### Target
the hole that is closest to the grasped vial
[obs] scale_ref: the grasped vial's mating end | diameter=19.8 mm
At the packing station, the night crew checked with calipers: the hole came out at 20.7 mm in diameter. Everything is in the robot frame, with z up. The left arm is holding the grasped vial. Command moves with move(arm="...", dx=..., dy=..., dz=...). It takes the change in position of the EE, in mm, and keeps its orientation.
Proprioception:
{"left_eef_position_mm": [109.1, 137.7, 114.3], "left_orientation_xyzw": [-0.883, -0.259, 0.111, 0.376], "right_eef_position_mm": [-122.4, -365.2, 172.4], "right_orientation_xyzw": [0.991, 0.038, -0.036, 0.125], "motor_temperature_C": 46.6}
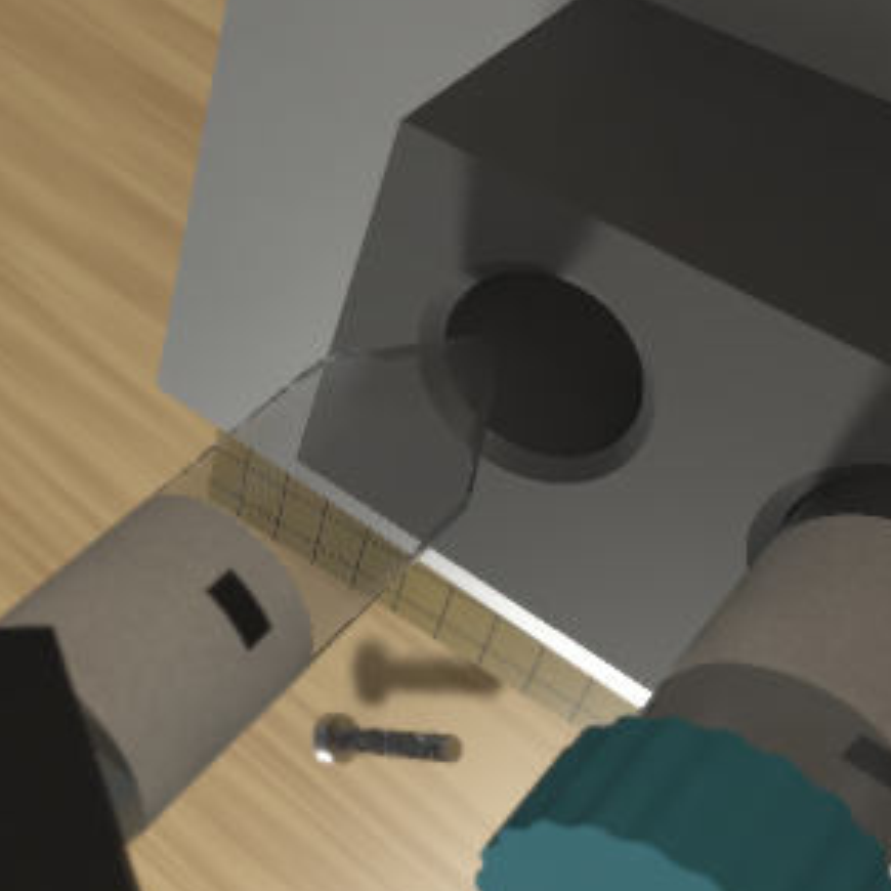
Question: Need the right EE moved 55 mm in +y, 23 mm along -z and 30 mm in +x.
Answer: move(arm="right", dx=30.0, dy=55.0, dz=-23.0)
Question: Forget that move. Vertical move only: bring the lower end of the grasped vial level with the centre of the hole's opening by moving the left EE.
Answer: move(arm="left", dx=0.0, dy=0.0, dz=-0.2)
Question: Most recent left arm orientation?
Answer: [-0.883, -0.259, 0.111, 0.376]
